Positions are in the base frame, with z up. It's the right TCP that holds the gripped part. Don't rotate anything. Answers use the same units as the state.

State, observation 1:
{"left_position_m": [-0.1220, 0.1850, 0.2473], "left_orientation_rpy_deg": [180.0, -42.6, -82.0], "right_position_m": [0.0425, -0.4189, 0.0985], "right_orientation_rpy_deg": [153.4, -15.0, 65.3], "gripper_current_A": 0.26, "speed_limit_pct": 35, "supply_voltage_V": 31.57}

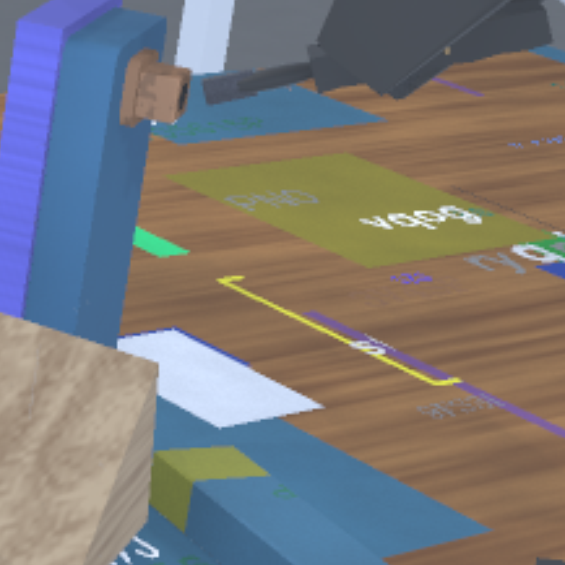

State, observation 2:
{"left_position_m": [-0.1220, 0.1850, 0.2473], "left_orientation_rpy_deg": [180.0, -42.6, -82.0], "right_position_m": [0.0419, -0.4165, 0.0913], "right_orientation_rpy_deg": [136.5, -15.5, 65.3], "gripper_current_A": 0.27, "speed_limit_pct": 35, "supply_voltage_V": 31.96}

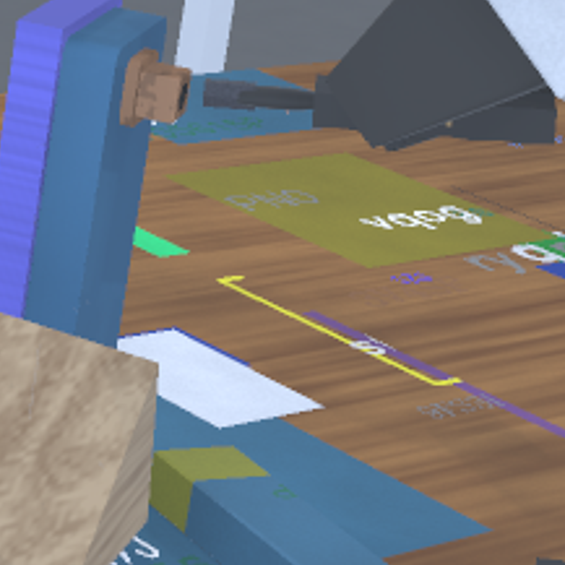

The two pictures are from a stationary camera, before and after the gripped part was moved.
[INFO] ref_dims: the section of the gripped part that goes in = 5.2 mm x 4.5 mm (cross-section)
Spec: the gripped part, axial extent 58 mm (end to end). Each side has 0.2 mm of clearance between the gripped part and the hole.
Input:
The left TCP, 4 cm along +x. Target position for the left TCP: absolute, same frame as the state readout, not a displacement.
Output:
[-0.0820, 0.1850, 0.2473]
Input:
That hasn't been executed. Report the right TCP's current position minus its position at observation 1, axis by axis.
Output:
[-0.0006, 0.0024, -0.0072]
